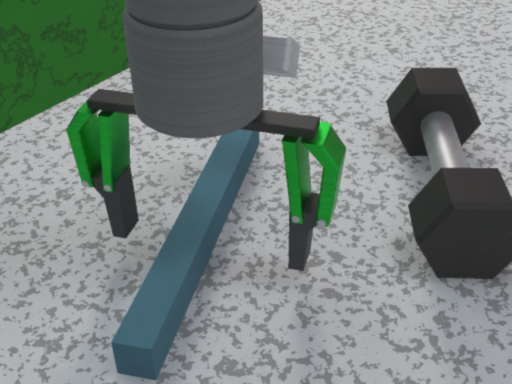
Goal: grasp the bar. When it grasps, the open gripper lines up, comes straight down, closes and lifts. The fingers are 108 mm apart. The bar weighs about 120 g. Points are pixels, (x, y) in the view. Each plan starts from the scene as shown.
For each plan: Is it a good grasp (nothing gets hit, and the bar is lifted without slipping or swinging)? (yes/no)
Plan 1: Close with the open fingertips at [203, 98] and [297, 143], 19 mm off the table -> no
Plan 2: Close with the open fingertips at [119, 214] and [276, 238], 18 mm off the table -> yes
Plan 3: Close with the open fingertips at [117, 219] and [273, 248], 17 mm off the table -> yes
